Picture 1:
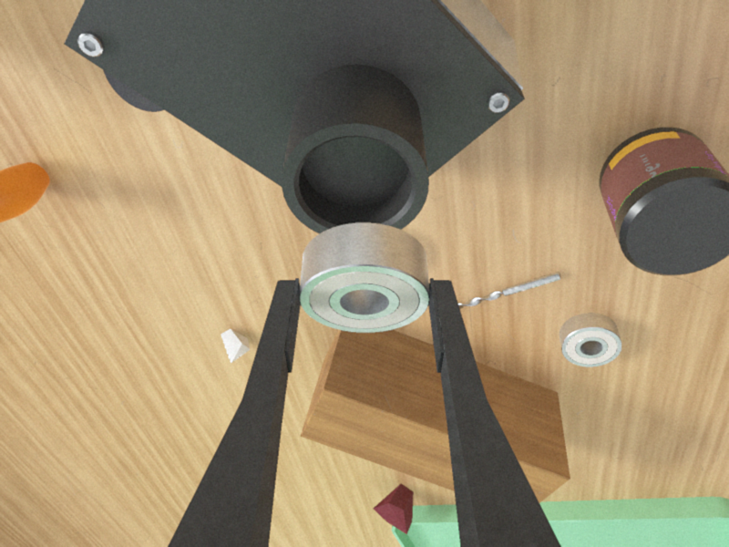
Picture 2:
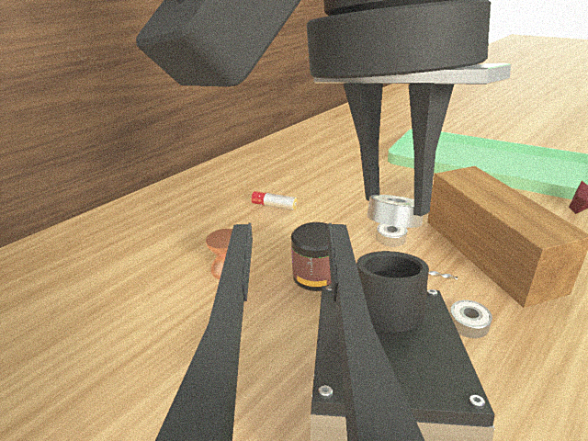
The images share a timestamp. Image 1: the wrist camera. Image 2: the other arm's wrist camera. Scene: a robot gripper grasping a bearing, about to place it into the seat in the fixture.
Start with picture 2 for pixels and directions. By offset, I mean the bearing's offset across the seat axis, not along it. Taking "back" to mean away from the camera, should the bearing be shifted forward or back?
forward
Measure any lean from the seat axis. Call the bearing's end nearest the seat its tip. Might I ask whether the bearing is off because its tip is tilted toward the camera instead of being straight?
Yes
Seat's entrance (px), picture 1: (355, 188)
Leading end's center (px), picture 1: (364, 262)
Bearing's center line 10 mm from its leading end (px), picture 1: (364, 299)
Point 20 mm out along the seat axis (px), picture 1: (353, 242)
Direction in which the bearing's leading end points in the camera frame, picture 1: [0.01, -0.83, 0.56]
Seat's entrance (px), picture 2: (392, 264)
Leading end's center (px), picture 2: (393, 220)
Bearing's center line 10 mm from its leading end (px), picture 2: (397, 201)
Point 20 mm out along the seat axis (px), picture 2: (394, 230)
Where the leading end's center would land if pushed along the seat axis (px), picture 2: (391, 262)
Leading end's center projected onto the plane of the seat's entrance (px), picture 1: (365, 195)
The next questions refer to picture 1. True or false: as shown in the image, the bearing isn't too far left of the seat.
True
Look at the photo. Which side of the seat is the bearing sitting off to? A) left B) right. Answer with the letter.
B
